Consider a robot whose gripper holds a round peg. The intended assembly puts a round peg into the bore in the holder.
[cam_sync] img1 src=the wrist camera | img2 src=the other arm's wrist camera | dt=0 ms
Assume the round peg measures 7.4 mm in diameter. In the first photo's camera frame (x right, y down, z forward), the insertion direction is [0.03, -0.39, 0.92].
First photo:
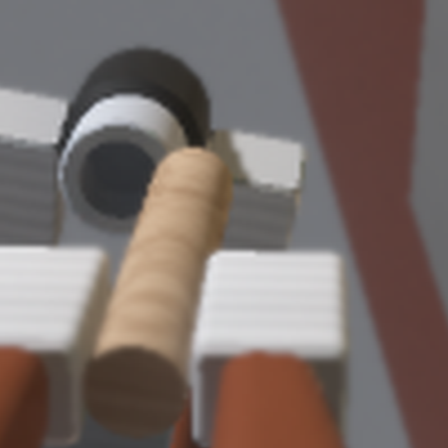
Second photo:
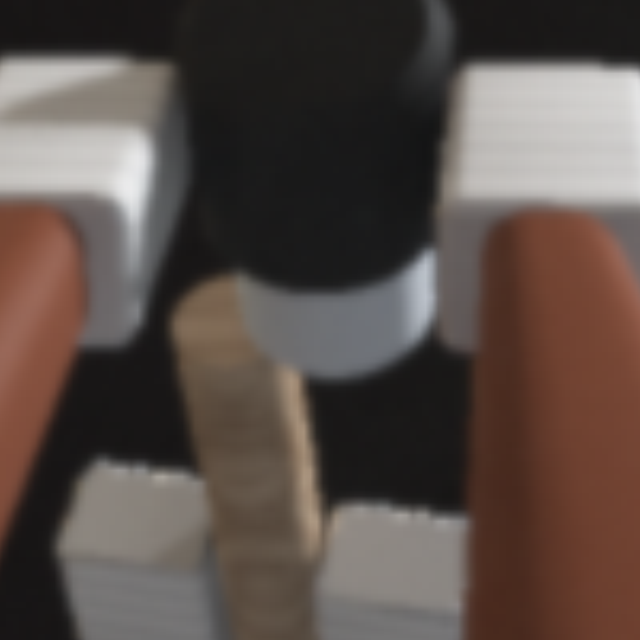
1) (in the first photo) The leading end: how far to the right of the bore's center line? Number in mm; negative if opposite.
7

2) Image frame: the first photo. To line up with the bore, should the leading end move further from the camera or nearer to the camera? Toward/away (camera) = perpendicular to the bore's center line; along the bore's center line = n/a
further

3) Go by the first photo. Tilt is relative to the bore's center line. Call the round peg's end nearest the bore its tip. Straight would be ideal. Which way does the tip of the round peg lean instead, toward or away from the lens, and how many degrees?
Toward the lens, 4°

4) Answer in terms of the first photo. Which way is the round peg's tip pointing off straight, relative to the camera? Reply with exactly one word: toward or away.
toward

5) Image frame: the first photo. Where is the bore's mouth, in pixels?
[119, 179]

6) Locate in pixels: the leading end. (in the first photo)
[193, 186]

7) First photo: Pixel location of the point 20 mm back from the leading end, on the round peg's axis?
[167, 278]

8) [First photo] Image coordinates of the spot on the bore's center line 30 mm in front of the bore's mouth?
[73, 301]

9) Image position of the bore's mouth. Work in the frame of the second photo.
[337, 302]

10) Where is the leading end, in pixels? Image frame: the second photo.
[231, 321]

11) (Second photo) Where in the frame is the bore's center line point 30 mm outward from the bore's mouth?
[362, 567]

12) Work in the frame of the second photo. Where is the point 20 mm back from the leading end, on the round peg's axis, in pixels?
[263, 512]

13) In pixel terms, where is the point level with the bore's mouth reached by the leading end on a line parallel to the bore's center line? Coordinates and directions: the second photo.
[223, 268]

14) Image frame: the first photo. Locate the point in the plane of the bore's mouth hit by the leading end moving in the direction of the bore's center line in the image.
[197, 168]

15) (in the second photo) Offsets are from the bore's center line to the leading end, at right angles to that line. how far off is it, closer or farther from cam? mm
farther, 4 mm
